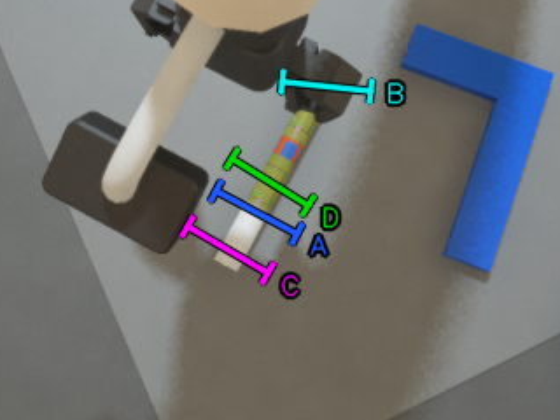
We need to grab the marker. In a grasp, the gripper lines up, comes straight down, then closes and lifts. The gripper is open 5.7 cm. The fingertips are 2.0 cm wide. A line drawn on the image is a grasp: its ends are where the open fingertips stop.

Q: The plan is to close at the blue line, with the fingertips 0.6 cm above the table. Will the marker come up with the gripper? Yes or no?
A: Yes
